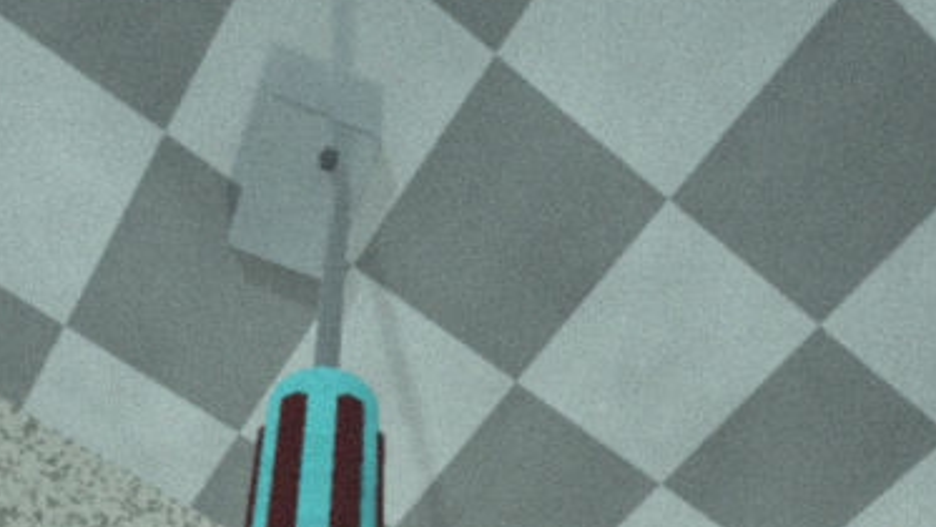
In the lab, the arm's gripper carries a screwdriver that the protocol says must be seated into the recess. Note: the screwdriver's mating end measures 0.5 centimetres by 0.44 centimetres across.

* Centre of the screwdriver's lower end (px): (341, 171)
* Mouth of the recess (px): (329, 160)
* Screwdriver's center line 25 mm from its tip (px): (337, 228)
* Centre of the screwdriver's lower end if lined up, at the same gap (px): (329, 161)
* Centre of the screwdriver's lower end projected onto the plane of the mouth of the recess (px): (341, 169)
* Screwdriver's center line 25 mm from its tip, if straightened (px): (344, 189)

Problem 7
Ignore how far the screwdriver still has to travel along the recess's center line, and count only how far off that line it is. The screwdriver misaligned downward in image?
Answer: Yes

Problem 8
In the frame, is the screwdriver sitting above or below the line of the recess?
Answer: Below

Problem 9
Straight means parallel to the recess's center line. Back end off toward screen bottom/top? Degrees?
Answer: Toward screen bottom, 19°

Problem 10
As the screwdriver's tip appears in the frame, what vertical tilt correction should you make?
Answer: Tip tilted down

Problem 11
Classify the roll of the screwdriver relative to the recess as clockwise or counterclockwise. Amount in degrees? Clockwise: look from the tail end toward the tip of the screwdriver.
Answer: Hard to tell from this view: somewhere between 3° clockwise and 25° counterclockwise. A closer look or another angle would help.

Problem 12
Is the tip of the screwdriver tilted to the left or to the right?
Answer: The tip is tilted to the right.

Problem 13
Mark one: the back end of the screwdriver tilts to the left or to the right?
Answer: left
